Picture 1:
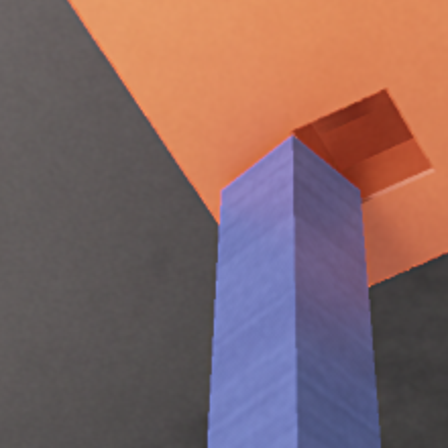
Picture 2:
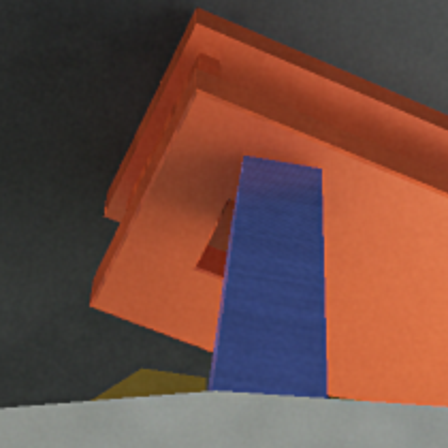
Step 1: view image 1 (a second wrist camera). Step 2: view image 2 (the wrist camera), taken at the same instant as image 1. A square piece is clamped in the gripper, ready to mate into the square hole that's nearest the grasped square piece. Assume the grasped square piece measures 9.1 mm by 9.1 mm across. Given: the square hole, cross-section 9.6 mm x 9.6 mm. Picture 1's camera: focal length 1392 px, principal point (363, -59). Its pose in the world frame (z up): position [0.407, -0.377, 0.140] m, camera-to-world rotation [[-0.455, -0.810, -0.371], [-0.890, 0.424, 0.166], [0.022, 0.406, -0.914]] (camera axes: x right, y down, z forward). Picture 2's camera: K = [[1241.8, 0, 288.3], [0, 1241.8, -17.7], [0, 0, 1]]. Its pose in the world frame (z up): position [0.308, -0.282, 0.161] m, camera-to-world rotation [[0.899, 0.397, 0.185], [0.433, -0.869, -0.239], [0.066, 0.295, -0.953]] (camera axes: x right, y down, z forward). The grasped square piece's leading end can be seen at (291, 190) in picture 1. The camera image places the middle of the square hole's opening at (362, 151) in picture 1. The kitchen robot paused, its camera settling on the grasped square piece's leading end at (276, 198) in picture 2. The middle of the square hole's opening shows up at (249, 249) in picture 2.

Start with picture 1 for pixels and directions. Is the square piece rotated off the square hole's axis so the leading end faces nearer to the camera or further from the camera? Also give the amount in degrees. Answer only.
5.4° nearer
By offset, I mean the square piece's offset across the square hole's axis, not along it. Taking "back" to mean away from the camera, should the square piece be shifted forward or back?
forward
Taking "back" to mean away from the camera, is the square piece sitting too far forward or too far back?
too far back
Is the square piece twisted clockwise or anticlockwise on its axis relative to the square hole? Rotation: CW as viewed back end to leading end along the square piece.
Anticlockwise
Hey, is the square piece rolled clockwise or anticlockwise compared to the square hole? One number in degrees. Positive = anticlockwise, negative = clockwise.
15.5
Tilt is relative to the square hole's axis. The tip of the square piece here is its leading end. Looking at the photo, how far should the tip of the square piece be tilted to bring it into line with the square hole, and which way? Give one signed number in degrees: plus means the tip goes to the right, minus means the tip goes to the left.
1.9°
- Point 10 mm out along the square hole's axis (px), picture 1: (365, 214)
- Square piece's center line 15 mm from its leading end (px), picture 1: (292, 306)
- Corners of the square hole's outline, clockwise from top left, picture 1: (292, 133), (385, 90), (431, 169), (340, 210)
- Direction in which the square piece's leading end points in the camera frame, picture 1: [-0.05, -0.49, 0.87]
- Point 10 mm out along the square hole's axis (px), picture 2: (252, 294)
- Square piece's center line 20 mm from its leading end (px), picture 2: (270, 279)
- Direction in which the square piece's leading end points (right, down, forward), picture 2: [0.02, -0.24, 0.97]
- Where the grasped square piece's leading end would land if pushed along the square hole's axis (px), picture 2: (275, 195)
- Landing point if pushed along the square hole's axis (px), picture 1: (291, 186)
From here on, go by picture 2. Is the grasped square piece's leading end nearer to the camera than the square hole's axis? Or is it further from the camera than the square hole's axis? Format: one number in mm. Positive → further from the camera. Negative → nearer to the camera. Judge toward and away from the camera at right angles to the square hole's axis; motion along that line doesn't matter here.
-6.7
